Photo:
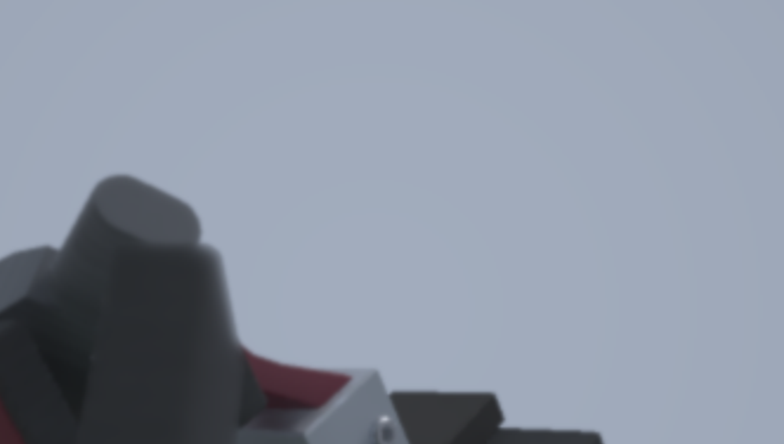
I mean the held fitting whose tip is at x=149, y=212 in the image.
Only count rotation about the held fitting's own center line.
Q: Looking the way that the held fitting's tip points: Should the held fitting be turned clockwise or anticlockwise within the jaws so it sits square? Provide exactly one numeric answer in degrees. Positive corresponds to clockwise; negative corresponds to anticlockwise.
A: -29

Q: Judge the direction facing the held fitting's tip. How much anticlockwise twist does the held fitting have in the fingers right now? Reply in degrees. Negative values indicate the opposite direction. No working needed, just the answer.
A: 29

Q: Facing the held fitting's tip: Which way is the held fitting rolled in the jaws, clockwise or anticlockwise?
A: Anticlockwise
